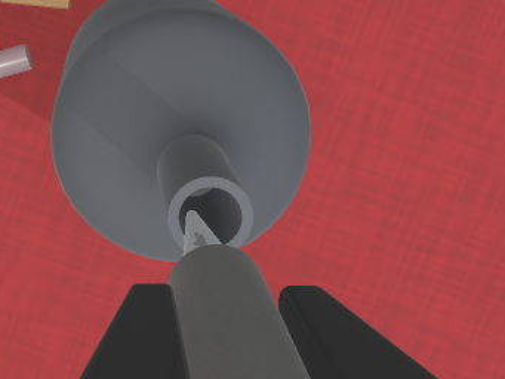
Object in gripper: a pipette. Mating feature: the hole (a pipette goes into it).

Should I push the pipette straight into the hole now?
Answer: No. Move the pipette 3 mm right and 4 mm away from the camera. Then push it straight in.
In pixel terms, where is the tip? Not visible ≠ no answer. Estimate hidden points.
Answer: (191, 215)
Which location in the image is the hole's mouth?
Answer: (210, 217)
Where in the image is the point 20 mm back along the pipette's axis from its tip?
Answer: (207, 265)
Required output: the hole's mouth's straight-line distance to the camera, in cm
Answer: 14.5 cm
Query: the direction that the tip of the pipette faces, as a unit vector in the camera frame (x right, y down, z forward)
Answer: [0.02, -0.14, 0.99]
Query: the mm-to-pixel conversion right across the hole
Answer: 6.0
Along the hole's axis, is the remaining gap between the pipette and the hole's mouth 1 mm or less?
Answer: No
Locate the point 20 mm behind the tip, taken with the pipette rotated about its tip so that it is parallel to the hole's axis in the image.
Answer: (207, 265)
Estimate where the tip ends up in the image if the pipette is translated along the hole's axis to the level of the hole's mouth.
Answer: (187, 202)
